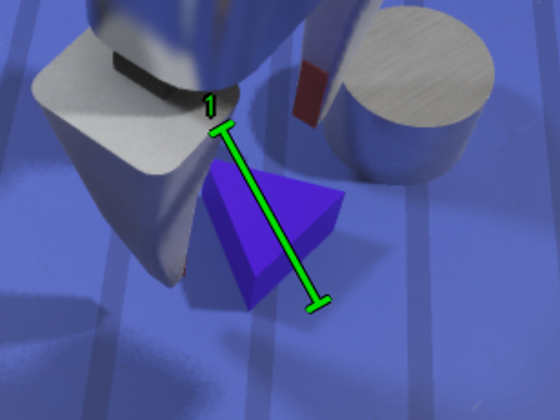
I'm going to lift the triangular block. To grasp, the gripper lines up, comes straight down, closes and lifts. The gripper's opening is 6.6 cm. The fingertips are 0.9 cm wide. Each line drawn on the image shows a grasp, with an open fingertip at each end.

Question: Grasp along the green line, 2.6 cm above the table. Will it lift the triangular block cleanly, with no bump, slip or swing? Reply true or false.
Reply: false
